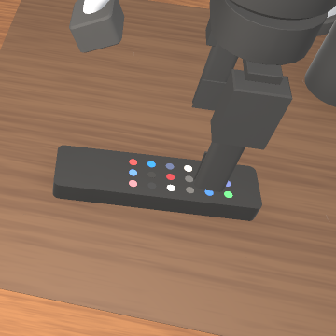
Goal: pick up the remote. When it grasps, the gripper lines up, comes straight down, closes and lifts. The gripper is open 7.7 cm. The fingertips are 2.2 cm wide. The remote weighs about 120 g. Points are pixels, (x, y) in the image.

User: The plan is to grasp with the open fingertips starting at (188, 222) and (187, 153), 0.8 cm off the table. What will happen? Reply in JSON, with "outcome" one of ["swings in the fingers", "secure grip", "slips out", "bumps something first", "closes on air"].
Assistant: {"outcome": "secure grip"}
